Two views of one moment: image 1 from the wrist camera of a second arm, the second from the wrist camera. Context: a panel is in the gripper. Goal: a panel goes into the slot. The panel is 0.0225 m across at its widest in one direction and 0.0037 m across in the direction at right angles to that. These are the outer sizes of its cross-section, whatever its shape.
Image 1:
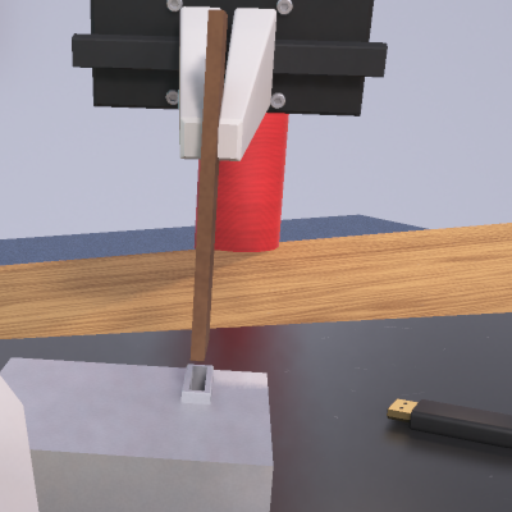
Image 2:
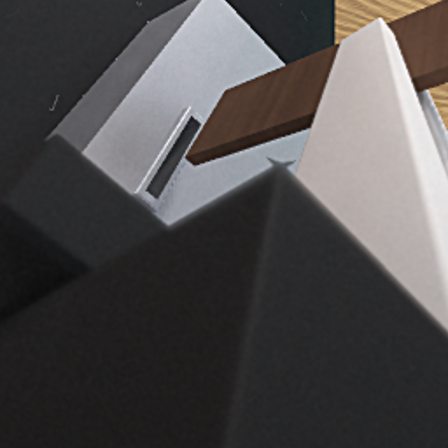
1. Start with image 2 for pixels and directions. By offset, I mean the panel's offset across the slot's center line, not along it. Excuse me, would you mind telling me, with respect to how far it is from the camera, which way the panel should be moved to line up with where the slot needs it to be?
Nearer the camera
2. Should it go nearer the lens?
Yes
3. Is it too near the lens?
No
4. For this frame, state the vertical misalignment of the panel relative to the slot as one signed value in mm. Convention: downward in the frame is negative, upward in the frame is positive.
+4.0 mm
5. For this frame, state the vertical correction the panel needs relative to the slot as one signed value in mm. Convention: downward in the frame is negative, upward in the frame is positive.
-4.0 mm
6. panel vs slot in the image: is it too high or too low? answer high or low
high
